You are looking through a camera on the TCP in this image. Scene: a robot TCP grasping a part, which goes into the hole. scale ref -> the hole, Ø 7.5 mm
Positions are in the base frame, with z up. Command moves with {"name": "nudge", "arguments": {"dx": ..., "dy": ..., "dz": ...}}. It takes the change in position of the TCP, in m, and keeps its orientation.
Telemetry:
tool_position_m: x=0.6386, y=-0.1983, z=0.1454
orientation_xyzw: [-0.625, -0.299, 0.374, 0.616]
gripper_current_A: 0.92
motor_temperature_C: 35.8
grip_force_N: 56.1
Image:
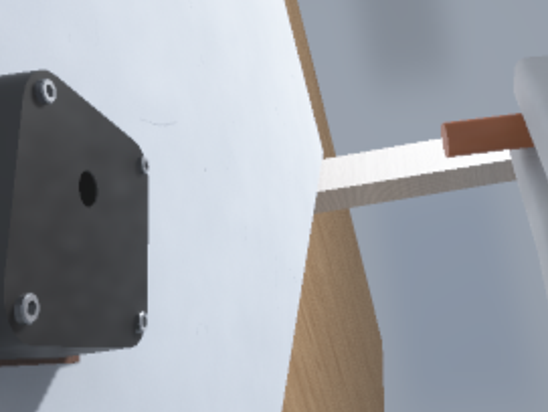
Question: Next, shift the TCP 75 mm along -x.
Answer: {"name": "nudge", "arguments": {"dx": -0.0750, "dy": 0.0000, "dz": 0.0000}}
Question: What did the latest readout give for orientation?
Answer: [-0.625, -0.299, 0.374, 0.616]
